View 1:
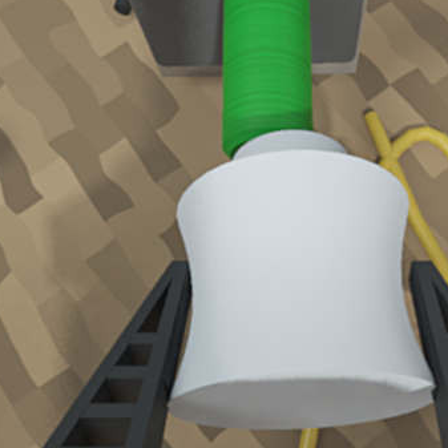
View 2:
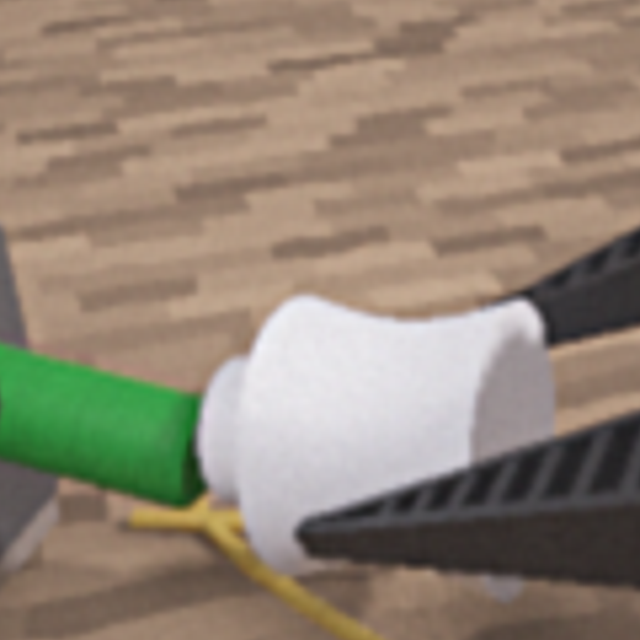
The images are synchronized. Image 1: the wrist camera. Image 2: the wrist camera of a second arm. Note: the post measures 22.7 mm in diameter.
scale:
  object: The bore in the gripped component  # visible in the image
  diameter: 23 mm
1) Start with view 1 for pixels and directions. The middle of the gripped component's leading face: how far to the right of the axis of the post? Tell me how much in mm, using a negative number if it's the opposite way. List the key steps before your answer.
Leading end at (290, 166), post at (268, 155)
Gap along the axis ≈ 4.5 mm
Pushed straight on, it lands at (290, 149)
Its miss has a component of 22.3 px right
Scale that way ≈ 4.11 px/mm
Offset = 22.3 / 4.11 = 5.4 mm
So: 5.4
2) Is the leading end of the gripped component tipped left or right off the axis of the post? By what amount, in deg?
Left, 1 degree
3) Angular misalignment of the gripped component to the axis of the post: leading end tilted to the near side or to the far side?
Far side
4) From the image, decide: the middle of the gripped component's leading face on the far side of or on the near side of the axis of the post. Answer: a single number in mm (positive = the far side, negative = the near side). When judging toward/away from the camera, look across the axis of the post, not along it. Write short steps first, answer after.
View 1: leading end at (290, 166), post at (268, 155)
View 2: leading end at (236, 431), post at (204, 456)
Let g be the gap along the axis, d the offset away from view 1's camera, and s the offset to the right in view 1
s ≈ 5.4 mm
In view 1 it looks 2.6 mm out along the axis: 0.91 g + 0.42 d - 0.01 s = 2.6
In view 2 it looks -6.3 mm across the axis (down is positive): 0.72 d - 0.7 s = -6.3
Solving: g = 4.5 mm, d = -3.5 mm
So: -3.5
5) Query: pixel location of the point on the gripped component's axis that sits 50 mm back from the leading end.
(302, 374)
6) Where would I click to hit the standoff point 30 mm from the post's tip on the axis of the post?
(269, 274)
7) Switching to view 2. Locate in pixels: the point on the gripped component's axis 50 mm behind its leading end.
(483, 448)
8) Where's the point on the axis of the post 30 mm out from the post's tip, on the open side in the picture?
(347, 495)
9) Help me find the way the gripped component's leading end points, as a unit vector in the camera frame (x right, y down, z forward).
[-0.91, -0.03, 0.41]
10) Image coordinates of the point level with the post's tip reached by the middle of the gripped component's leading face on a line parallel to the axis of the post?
(215, 425)
